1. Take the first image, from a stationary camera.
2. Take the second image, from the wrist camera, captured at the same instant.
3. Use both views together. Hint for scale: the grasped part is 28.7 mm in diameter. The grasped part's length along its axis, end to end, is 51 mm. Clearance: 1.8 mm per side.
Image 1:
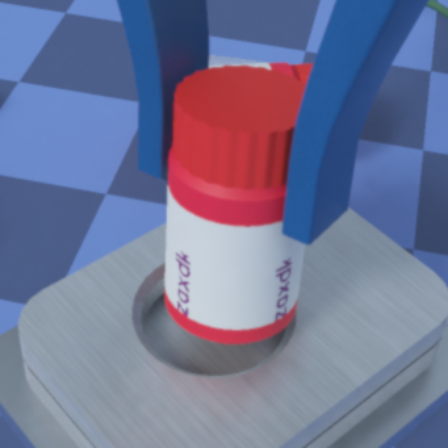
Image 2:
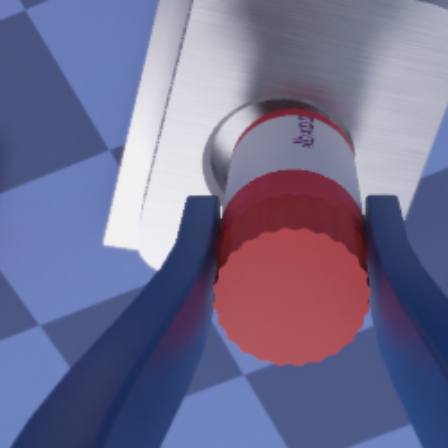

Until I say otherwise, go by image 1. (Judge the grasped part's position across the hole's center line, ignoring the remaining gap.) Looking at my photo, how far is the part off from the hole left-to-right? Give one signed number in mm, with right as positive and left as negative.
+3.4 mm
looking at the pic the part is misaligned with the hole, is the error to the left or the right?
to the right
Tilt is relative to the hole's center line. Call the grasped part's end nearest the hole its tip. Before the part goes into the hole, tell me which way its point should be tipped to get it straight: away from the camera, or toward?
Away
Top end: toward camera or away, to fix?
toward
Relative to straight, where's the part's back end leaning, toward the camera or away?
It's leaning away from the camera.
